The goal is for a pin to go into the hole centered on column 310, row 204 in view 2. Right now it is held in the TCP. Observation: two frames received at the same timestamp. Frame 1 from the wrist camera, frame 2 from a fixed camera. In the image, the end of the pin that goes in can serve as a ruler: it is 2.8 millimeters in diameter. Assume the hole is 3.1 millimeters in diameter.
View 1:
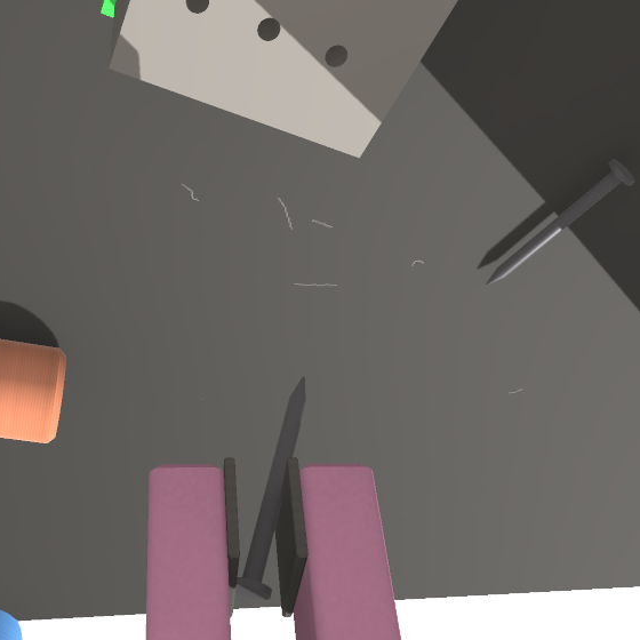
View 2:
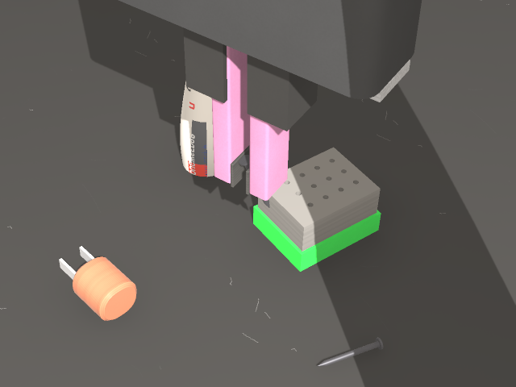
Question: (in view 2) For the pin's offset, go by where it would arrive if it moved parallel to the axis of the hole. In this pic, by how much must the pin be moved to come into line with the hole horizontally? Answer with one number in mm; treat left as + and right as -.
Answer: -20.3 mm
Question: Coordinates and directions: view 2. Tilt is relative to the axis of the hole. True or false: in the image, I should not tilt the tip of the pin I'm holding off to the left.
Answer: False
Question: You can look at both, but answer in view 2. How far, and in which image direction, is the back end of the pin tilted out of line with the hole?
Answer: 21° to the left
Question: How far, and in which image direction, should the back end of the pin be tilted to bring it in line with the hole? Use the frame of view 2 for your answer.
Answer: 21° to the right
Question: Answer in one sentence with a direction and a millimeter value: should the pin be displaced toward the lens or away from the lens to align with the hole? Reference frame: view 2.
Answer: It should be displaced 30.1 mm away from the lens.
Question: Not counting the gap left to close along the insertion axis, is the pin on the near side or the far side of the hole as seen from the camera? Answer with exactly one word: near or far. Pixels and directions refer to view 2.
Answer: near
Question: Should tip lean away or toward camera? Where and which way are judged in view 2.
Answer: toward
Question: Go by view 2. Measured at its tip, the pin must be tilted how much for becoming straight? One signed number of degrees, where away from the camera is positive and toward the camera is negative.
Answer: -3°
